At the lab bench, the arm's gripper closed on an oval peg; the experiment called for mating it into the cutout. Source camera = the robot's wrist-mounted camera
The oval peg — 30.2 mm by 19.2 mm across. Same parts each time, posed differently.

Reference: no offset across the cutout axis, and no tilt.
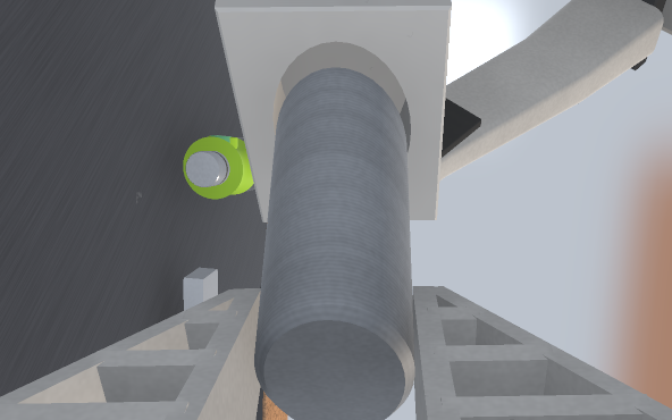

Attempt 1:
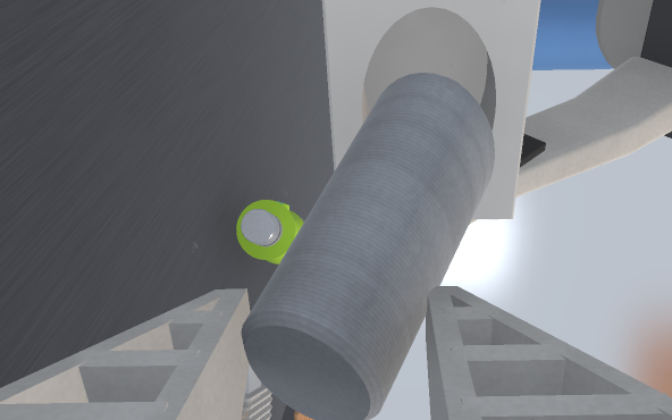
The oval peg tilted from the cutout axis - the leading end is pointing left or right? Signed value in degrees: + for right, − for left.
26.5
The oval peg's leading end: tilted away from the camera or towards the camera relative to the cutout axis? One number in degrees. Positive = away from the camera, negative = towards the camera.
-15.3
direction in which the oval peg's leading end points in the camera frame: [0.40, -0.82, 0.42]

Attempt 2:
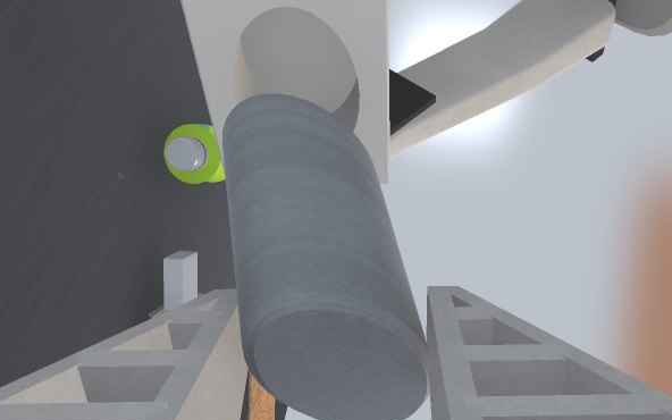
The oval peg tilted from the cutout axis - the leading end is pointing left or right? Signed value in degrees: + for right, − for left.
-9.6
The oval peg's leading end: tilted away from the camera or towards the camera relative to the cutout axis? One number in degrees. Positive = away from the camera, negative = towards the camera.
6.8
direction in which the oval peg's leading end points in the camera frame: [-0.20, -0.76, 0.62]

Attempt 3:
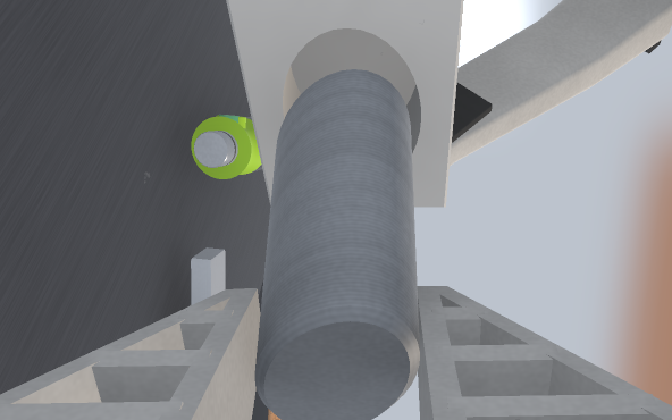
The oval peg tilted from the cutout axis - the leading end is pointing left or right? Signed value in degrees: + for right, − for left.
-0.7
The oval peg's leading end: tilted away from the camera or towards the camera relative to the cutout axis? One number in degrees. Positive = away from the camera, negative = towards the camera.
1.9
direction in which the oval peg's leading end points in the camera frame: [-0.02, -0.84, 0.53]

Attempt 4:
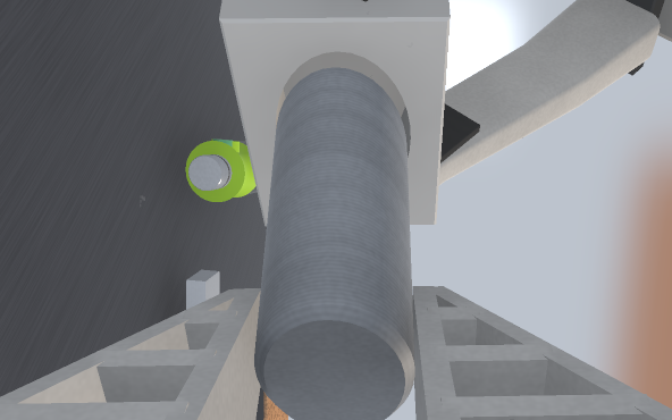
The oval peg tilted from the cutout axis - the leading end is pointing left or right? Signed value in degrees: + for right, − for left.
0.0
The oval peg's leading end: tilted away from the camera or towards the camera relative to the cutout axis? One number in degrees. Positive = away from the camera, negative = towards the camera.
0.0
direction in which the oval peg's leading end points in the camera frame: [-0.02, -0.84, 0.53]

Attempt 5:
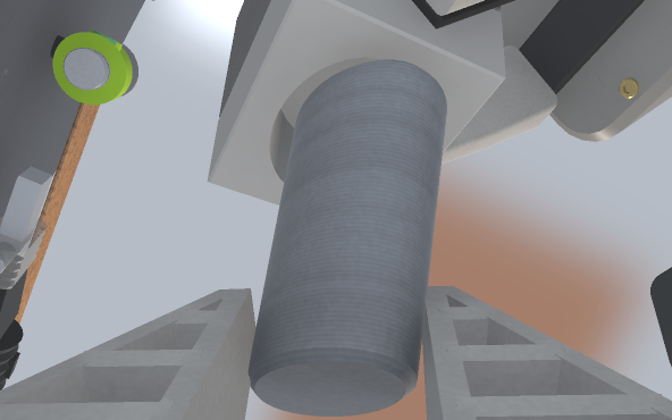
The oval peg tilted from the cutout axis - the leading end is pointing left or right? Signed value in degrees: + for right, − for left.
4.8
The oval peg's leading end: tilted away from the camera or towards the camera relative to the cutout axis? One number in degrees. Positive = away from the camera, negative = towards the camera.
-9.2
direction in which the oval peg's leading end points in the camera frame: [0.11, -0.93, 0.35]

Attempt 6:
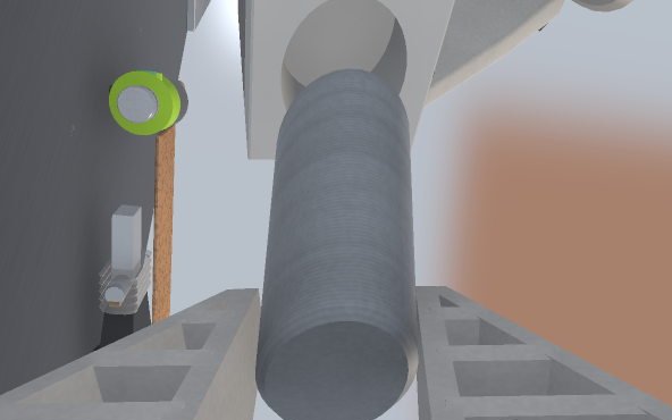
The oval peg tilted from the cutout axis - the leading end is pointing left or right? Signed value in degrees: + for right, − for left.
6.9
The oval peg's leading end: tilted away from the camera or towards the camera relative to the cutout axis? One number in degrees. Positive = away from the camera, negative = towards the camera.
5.1
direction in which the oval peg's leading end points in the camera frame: [-0.02, -0.84, 0.53]

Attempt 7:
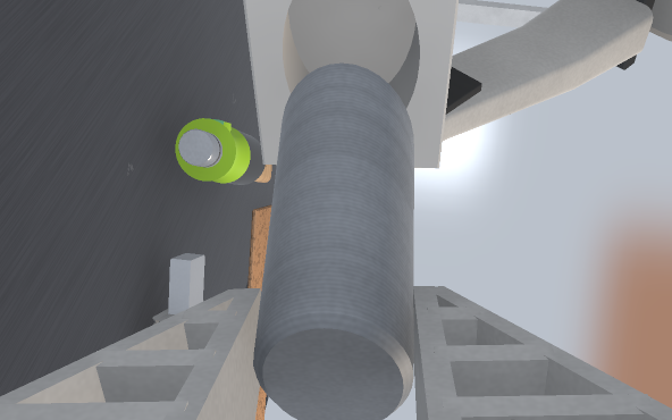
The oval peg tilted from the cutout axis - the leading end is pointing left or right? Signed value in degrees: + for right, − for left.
1.5
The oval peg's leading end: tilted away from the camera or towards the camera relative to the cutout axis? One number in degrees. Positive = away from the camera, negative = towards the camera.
-7.5
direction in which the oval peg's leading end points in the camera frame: [0.01, -0.87, 0.50]
